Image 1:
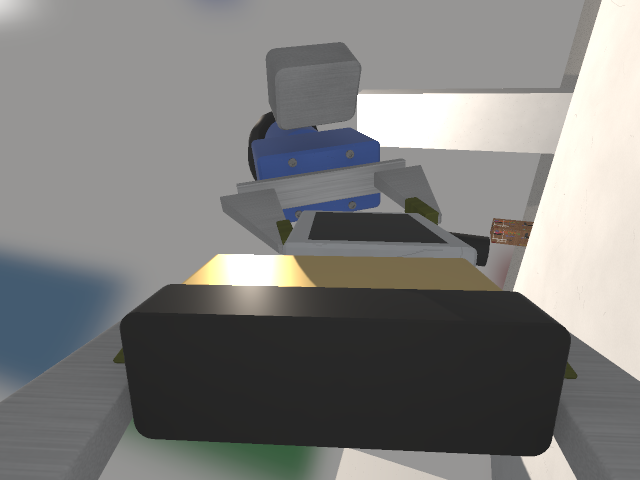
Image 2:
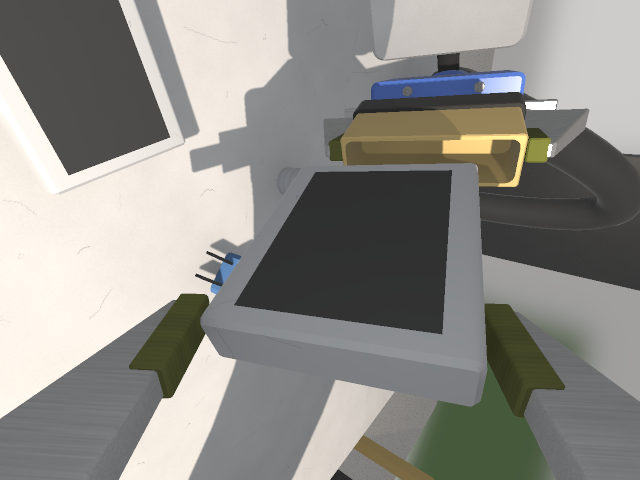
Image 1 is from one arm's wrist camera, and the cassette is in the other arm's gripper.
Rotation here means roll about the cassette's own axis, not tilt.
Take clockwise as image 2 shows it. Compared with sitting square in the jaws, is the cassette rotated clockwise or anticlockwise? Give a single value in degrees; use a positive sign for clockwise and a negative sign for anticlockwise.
-9

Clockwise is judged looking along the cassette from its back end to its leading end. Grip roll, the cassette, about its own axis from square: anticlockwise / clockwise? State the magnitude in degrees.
Anticlockwise, 9°

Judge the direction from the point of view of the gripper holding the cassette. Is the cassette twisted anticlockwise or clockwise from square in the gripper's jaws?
Anticlockwise

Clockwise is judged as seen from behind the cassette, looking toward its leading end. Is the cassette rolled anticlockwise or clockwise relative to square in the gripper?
Anticlockwise
